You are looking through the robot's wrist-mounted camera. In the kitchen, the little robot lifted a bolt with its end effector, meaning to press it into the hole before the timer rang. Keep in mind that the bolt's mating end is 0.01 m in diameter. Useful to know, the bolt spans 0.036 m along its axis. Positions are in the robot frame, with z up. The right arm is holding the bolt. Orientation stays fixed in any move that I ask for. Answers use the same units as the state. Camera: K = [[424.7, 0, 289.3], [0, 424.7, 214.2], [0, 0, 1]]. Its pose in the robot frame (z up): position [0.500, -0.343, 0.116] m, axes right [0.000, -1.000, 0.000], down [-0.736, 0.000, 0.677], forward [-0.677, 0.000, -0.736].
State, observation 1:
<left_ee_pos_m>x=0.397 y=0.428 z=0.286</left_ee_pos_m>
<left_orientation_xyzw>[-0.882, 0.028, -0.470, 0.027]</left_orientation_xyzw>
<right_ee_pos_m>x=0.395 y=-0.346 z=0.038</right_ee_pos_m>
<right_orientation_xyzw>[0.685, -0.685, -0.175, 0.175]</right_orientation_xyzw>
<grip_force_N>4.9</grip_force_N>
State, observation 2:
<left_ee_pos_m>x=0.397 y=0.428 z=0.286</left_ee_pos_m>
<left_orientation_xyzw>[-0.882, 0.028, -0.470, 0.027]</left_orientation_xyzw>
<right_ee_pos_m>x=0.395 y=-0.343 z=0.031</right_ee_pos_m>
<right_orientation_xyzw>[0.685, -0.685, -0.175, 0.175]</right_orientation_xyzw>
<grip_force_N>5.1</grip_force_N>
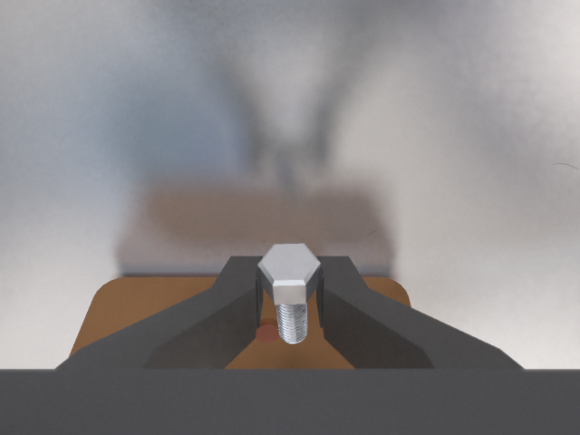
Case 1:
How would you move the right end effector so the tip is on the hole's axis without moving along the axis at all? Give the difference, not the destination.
x=0.000 y=0.009 z=-0.008
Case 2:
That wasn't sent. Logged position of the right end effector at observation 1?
x=0.395 y=-0.346 z=0.038
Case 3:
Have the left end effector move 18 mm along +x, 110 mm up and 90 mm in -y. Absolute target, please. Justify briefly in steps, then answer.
Now at x=0.397 y=0.428 z=0.286
Move by x=0.018 y=-0.090 z=0.110
x: 0.397 + 0.018 = 0.415
y: 0.428 - 0.090 = 0.338
z: 0.286 + 0.110 = 0.396
Final answer: x=0.415 y=0.338 z=0.396
